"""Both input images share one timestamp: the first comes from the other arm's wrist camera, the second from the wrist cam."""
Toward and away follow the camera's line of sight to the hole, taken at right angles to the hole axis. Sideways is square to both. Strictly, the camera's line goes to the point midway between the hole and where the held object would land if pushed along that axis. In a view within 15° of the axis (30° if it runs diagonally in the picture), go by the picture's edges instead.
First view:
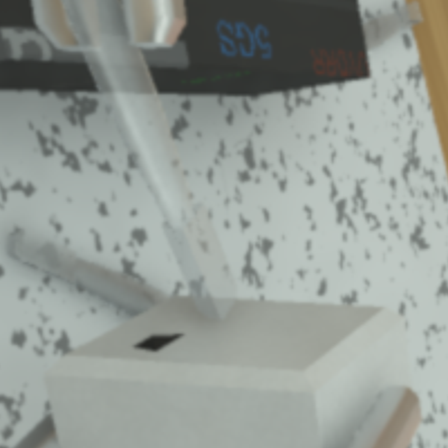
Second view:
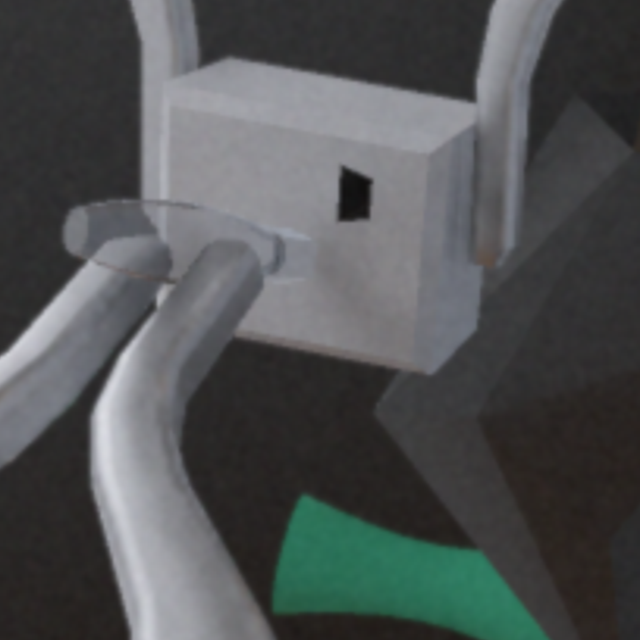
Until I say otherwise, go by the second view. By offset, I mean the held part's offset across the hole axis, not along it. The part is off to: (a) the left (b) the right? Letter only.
a
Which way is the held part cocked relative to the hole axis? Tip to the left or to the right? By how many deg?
Left, 5.4 degrees
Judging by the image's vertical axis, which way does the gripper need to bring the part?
Up
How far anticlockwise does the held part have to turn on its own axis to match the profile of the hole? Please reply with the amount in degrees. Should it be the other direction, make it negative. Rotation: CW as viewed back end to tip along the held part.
-1.0
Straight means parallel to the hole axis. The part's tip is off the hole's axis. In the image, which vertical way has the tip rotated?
Down
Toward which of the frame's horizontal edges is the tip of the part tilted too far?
Toward the bottom edge
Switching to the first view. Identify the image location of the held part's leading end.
[220, 310]
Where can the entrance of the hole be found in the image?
[156, 341]
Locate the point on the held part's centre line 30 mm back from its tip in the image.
[101, 26]
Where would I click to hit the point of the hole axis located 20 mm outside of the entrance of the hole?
[118, 136]
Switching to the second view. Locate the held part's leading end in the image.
[305, 258]
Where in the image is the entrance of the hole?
[355, 196]
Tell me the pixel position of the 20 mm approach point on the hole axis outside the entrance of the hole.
[264, 254]
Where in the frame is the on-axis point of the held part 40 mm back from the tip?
[125, 236]
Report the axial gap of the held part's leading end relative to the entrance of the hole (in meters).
0.0016 m
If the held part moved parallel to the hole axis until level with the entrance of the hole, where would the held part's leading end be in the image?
[312, 254]
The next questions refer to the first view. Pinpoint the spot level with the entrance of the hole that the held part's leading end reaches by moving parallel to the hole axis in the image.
[223, 324]
